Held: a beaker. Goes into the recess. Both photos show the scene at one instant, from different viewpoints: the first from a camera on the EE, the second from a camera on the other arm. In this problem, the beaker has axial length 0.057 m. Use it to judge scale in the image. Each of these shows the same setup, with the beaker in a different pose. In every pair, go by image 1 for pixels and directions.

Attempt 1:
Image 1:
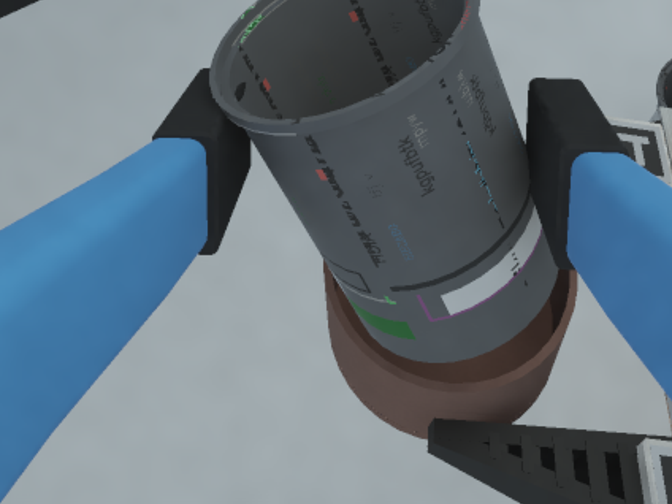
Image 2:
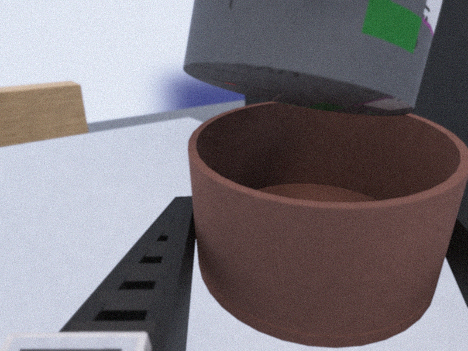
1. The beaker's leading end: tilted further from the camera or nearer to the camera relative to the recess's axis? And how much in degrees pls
Nearer, 11 degrees

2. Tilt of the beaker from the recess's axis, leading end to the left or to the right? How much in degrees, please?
Right, 23 degrees
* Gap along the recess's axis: 8.6 mm

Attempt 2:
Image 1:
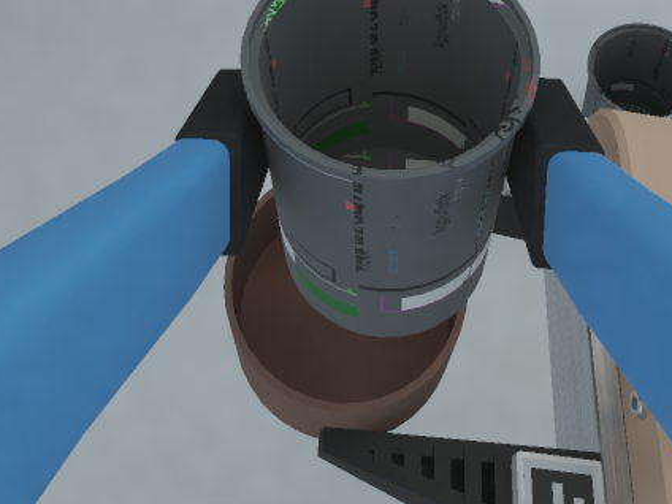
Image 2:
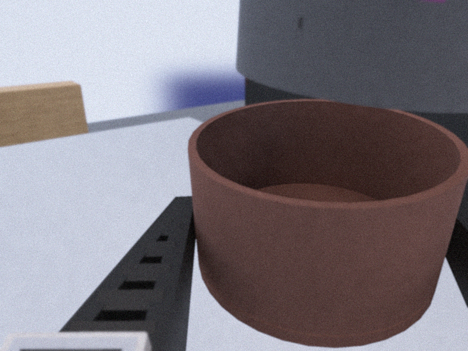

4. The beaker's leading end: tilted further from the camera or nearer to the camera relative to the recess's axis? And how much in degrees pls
Nearer, 6 degrees

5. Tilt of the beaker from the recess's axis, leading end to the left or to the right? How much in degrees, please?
Right, 3 degrees
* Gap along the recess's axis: 12.7 mm

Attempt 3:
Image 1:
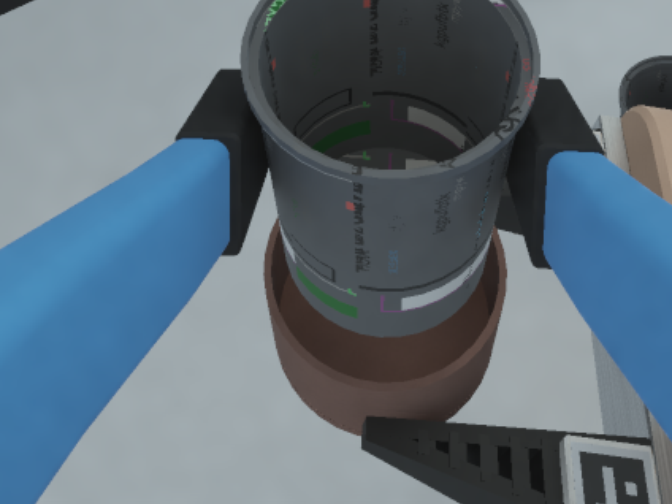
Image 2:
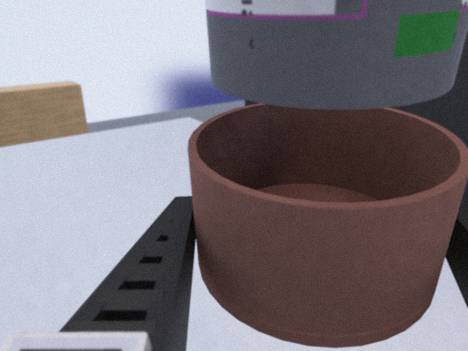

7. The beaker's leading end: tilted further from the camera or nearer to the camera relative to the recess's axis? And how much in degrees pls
0 degrees

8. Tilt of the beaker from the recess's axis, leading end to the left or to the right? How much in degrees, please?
0 degrees
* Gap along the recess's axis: 11.7 mm

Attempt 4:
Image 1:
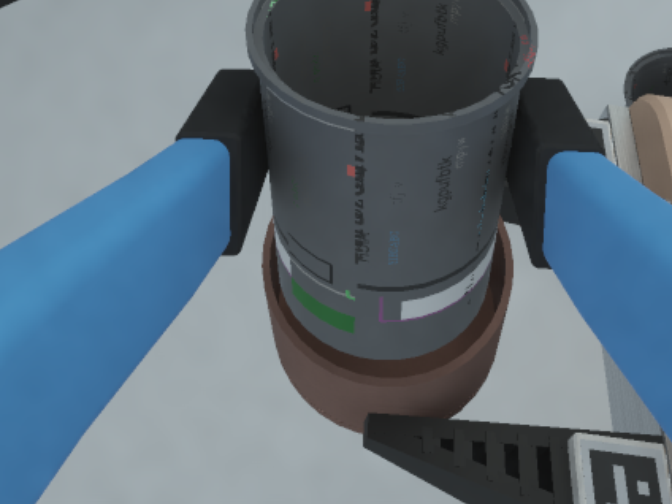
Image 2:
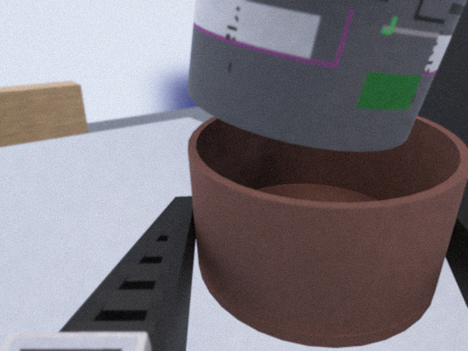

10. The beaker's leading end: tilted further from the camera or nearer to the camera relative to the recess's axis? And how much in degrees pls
Nearer, 11 degrees

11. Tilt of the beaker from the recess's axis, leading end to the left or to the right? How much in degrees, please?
0 degrees
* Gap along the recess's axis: 6.3 mm

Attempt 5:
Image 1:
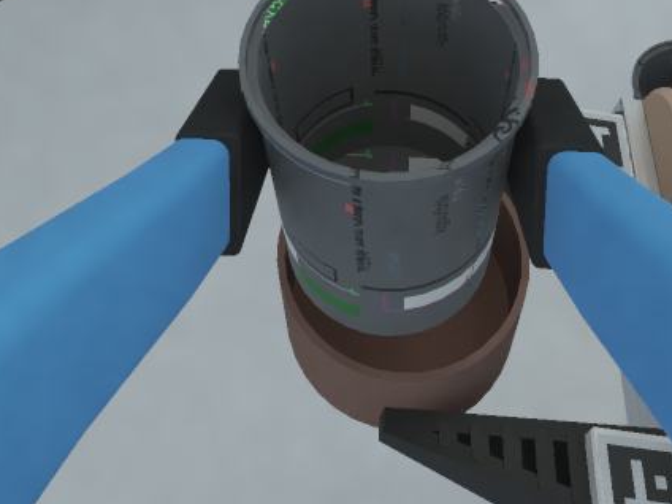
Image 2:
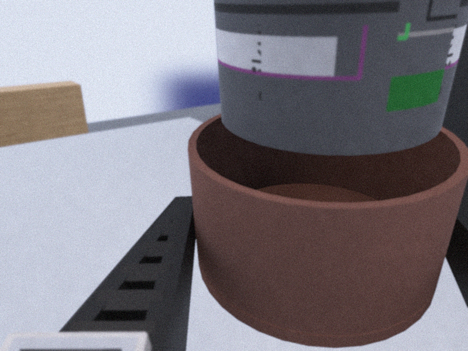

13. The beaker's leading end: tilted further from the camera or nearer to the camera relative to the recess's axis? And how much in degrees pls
0 degrees

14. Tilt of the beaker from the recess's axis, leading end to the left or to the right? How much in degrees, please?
Right, 1 degree
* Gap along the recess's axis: 3.6 mm

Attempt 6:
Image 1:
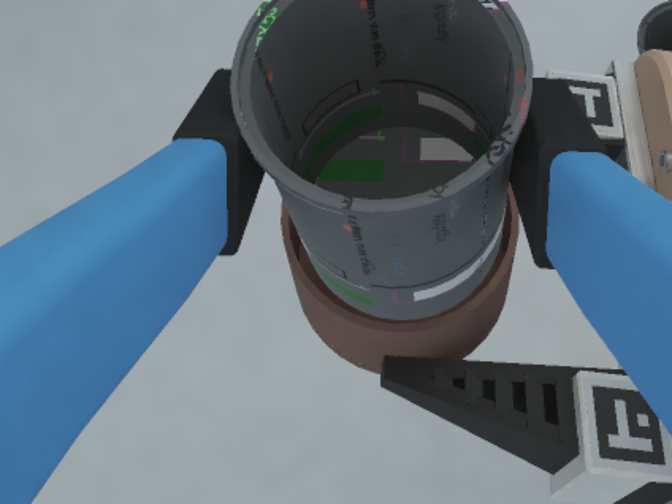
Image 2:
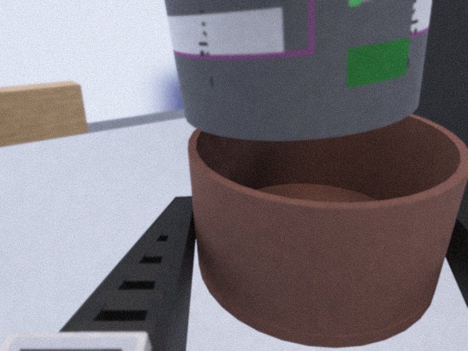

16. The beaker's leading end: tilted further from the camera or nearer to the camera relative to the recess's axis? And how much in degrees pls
Further, 4 degrees

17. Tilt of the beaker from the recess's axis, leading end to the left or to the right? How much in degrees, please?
Right, 3 degrees
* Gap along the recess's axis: 7.3 mm
